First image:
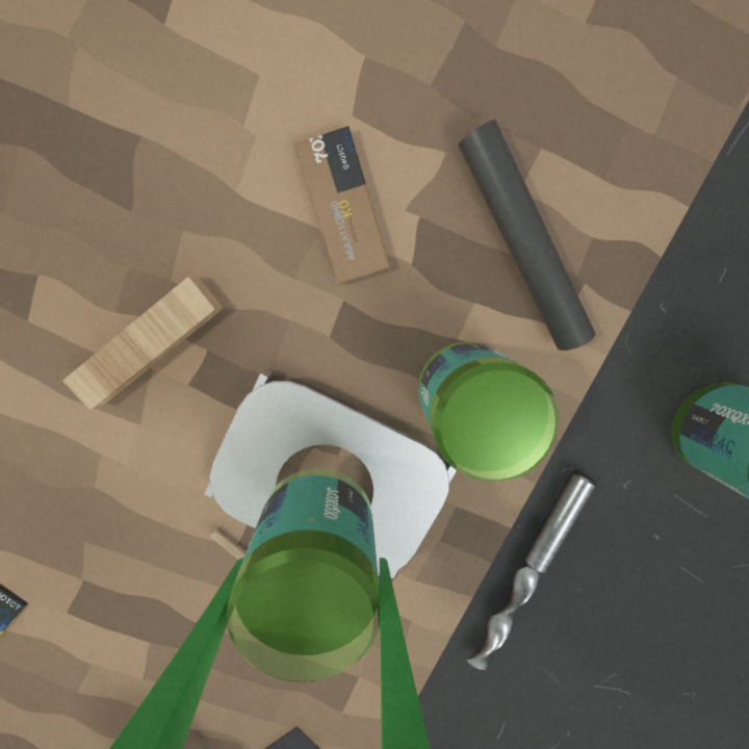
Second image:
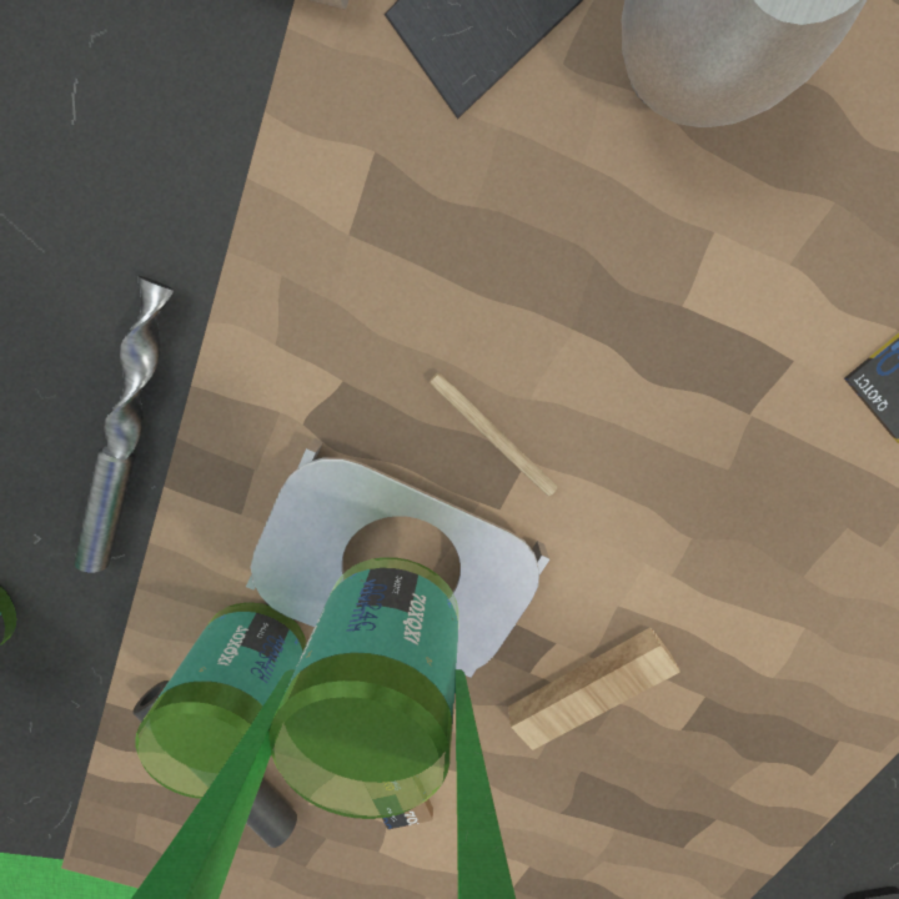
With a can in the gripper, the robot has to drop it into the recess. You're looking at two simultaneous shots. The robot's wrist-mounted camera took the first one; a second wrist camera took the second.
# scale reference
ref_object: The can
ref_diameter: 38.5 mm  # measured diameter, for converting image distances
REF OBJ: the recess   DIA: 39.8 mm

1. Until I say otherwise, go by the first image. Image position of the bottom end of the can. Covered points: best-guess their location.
(318, 516)

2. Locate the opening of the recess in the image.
(324, 490)

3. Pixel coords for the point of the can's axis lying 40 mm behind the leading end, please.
(306, 599)

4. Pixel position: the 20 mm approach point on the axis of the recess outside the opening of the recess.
(318, 518)

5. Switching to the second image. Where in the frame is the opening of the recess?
(401, 569)

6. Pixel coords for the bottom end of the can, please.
(394, 609)

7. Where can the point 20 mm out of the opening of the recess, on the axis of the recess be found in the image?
(394, 608)

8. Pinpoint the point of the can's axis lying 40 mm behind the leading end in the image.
(365, 728)

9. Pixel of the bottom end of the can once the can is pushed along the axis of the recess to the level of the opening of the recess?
(401, 570)

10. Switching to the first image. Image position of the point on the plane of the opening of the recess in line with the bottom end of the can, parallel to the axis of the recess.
(324, 489)

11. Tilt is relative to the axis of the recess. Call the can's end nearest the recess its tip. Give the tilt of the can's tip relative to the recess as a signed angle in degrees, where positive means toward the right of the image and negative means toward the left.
-3°
